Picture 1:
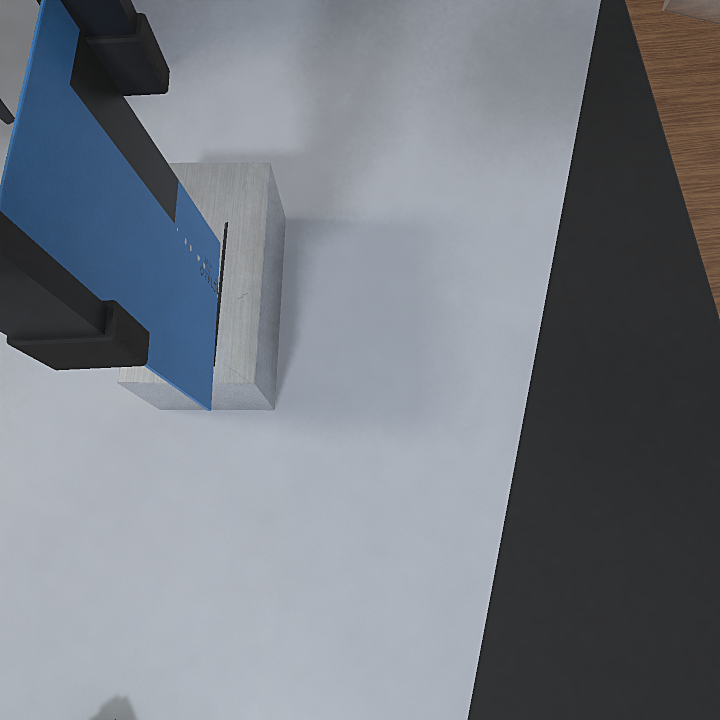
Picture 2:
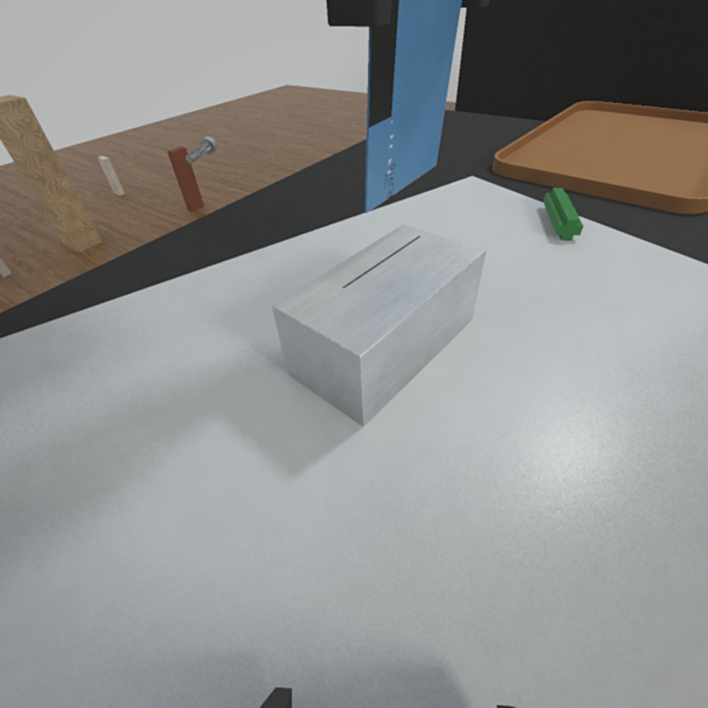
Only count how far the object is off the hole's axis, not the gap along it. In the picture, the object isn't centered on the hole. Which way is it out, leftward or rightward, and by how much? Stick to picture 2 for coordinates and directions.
Rightward, 7 mm
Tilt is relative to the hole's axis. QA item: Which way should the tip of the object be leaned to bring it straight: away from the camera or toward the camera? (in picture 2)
The tip should be leaned 5.4° toward the camera.
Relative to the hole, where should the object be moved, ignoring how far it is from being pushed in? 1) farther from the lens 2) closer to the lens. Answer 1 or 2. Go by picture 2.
2
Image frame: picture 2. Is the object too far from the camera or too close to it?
Too far from the camera, by 20 mm.
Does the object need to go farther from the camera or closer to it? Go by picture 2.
Closer to the camera, by 20 mm.
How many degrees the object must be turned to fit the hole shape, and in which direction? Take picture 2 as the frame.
3.0° clockwise
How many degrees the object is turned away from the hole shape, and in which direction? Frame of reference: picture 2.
3.0° counterclockwise
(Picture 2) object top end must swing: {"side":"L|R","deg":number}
{"side":"L","deg":3.1}
